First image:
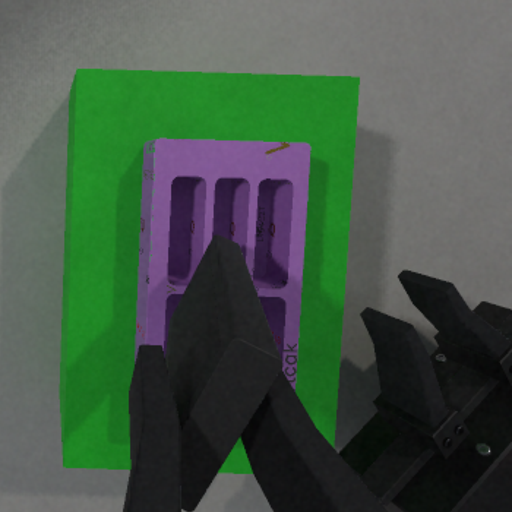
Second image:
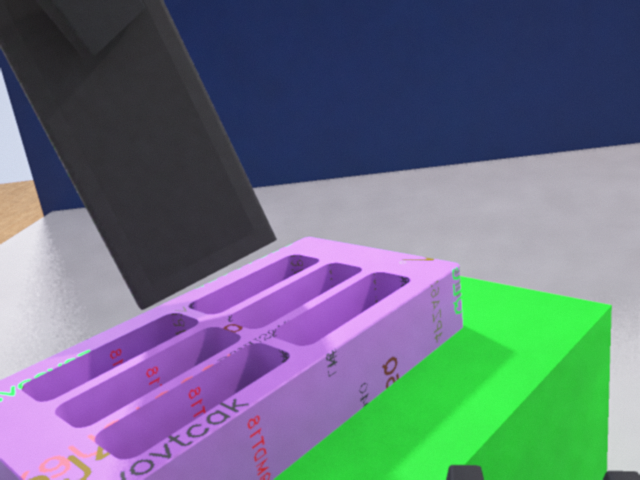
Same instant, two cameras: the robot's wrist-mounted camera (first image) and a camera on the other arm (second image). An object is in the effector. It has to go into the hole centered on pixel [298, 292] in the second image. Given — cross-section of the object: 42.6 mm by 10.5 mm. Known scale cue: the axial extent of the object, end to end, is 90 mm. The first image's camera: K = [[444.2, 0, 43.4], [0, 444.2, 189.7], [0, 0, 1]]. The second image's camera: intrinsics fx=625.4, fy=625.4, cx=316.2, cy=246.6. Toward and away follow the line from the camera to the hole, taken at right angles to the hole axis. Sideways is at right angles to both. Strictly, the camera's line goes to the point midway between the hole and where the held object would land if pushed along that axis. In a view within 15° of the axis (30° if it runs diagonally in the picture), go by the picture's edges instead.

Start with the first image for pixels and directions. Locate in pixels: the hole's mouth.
(229, 232)
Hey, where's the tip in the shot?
(203, 285)
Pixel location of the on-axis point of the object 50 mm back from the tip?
(206, 343)
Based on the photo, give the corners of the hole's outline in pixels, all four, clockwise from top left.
(215, 177), (250, 178), (244, 287), (209, 286)
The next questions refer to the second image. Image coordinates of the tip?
(209, 272)
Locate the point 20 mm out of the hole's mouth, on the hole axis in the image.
(288, 228)
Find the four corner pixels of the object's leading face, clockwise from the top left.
(137, 307), (267, 239), (278, 239), (141, 311)
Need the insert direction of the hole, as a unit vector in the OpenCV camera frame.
[0.13, 0.93, 0.33]
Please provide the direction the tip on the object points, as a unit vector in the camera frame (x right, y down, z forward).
[0.42, 0.89, 0.18]
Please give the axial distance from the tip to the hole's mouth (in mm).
11.5 mm
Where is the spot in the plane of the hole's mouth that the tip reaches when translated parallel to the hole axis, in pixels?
(216, 309)
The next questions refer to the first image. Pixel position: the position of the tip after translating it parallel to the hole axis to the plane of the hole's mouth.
(194, 277)
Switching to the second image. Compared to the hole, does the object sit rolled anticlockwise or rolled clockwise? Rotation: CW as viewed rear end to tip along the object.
Clockwise
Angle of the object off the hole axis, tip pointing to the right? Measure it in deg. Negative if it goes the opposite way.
15.5
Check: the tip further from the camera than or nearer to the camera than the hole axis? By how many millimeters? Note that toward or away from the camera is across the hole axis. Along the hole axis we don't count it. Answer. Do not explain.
Nearer, 0.9 mm
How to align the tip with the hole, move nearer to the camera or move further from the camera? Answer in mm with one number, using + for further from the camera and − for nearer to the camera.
0.9
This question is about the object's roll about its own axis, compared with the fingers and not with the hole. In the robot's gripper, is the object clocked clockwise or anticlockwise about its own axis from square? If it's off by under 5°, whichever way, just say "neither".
Clockwise
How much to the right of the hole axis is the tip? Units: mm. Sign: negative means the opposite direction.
-24.4
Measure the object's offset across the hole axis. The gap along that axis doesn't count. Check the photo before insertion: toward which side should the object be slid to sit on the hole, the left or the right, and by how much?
The right, 24.4 mm
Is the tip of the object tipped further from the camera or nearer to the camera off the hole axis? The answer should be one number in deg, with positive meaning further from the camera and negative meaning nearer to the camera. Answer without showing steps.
-10.8
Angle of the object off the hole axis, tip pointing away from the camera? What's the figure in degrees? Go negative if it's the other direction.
-10.8
